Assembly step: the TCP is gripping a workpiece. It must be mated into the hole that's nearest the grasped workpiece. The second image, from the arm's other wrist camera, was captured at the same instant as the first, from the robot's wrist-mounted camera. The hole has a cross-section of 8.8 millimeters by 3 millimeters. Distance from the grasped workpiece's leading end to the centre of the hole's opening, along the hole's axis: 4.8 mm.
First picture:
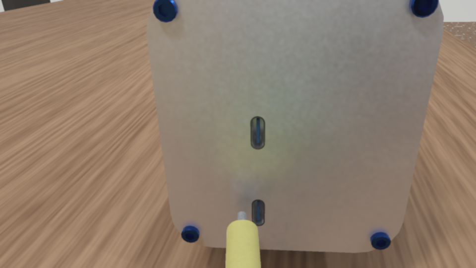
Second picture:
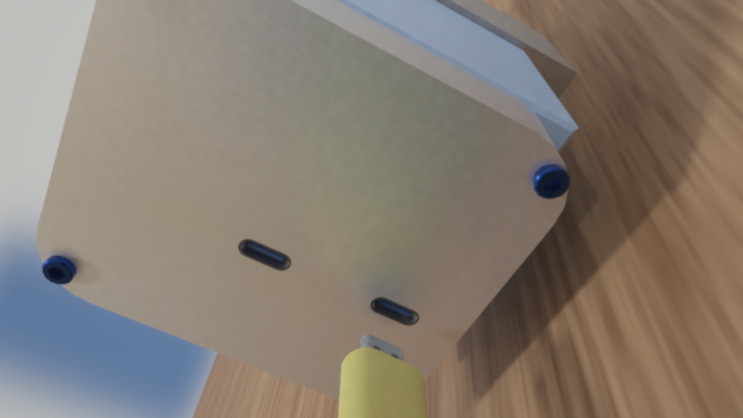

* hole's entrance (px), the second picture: [394, 311]
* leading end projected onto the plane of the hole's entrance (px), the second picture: [382, 327]
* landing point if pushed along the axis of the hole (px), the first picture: [243, 212]
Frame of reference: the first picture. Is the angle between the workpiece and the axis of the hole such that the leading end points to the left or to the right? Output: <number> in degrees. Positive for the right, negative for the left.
-5
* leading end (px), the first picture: [241, 222]
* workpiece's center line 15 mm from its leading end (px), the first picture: [242, 263]
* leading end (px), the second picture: [381, 345]
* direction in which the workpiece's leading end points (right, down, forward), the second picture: [0.00, -0.44, 0.90]
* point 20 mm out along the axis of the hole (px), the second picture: [394, 398]
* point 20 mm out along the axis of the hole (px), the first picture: [255, 265]
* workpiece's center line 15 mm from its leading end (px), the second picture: [383, 408]
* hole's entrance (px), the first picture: [258, 212]
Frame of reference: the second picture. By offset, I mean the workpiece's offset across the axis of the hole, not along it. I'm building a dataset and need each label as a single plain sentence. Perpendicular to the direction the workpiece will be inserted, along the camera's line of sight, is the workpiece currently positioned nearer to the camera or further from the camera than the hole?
It is positioned further from the camera.
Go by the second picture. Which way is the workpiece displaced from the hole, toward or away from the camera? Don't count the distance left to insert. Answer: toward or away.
away
